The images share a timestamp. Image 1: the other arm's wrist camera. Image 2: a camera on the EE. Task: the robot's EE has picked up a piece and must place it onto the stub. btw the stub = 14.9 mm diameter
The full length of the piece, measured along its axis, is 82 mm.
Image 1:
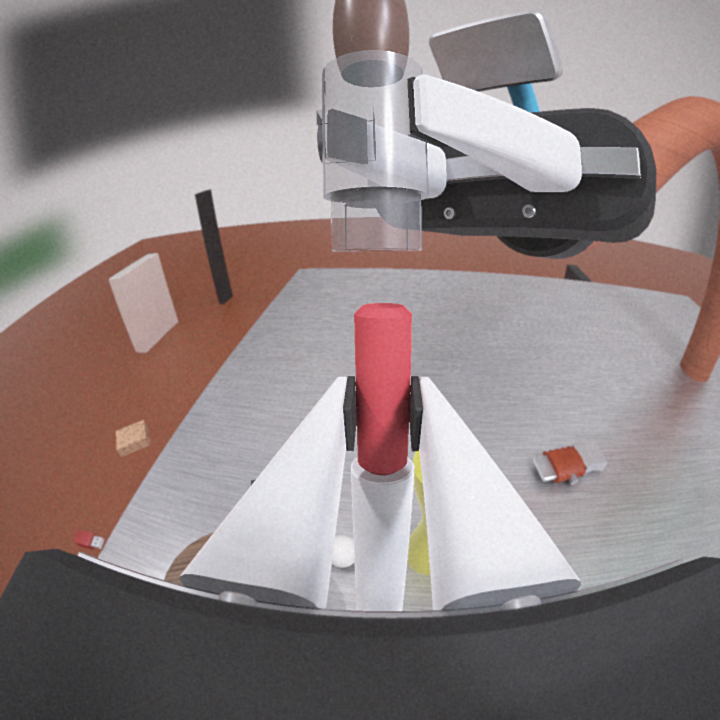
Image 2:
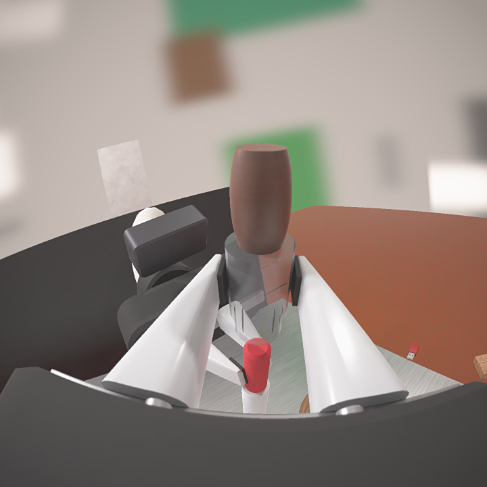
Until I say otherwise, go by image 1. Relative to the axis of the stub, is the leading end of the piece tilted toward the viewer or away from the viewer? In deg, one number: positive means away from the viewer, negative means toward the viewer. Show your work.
If it were straight, the piece would be seen about 91° from end-on
It's seen about 91° from end-on
Its back end leans 91 - 91 = 0°
Final answer: 0
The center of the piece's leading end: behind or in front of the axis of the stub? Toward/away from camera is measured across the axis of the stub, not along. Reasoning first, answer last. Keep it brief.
Image 1: leading end at (376, 250), stub at (382, 305)
Image 2: leading end at (257, 327), stub at (257, 346)
Let g be the gap along the axis, d the offset away from image 1's camera, and s the offset to the right in image 1
s ≈ -1.3 mm
In image 1 it looks 13.7 mm out along the axis: 0.99 g + 0.14 d = 13.7
In image 2 it looks 9.7 mm out along the axis: 0.56 g - 0.61 d - 0.56 s = 9.7
Solving: g = 14.1 mm, d = -1.8 mm
Final answer: in front
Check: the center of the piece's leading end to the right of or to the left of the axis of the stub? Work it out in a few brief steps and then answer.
Leading end at (376, 250), stub at (382, 305)
Gap along the axis ≈ 14.1 mm
Pushed straight on, it lands at (377, 306)
Its miss has a component of 5.3 px to the left
Scale that way ≈ 3.95 px/mm
Offset = 5.3 / 3.95 = 1.3 mm
Final answer: left
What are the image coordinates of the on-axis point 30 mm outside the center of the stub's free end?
(381, 188)
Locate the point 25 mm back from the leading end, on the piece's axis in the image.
(374, 153)
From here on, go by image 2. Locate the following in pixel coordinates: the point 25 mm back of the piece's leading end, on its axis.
(259, 289)
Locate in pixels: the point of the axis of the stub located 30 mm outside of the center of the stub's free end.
(258, 308)
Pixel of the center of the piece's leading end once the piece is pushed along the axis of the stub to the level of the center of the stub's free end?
(257, 343)
